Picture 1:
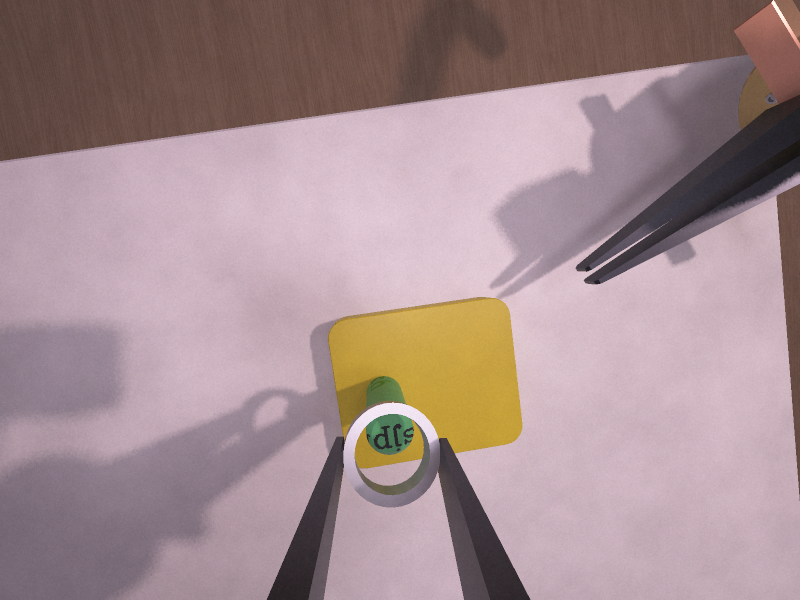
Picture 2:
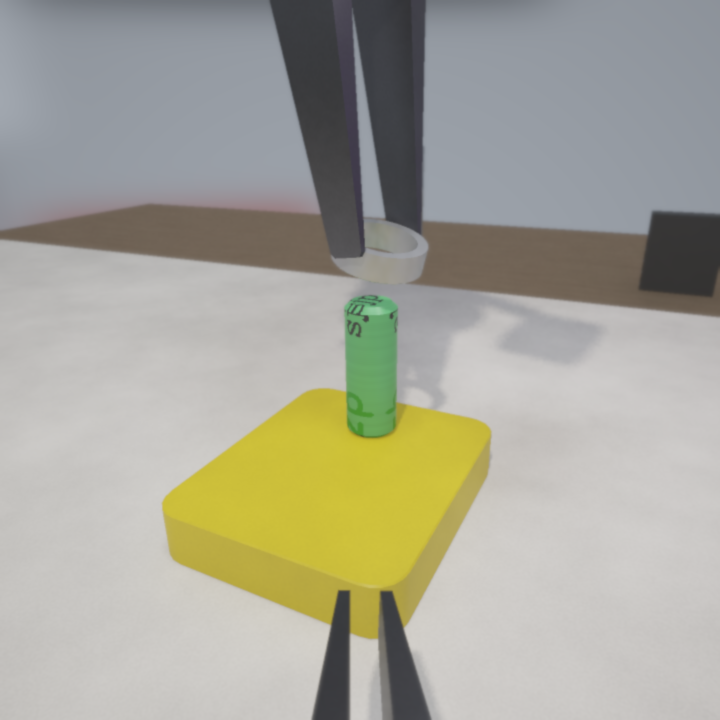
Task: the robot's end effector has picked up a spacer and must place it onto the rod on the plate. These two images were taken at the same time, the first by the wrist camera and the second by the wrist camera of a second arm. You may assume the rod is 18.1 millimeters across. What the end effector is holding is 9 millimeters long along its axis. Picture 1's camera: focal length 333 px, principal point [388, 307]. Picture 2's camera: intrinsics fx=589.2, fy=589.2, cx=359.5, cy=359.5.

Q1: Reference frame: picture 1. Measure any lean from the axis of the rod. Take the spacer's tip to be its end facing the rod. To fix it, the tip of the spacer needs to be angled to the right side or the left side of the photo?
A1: It needs to be angled to the right side.

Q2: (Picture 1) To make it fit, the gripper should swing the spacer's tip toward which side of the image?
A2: Right

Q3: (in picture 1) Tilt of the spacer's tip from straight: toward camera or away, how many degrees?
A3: Away, 15°

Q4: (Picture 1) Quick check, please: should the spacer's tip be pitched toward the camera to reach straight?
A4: Yes

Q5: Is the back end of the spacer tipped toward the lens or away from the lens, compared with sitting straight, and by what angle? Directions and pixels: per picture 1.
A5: Toward the lens, 15°

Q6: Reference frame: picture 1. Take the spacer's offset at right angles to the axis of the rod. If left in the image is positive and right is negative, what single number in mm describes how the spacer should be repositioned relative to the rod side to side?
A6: -1.1 mm

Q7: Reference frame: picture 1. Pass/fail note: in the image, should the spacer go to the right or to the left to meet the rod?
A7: To the right

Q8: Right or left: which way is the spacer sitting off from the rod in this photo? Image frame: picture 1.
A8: left

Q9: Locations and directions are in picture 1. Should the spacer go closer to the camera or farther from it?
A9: Farther
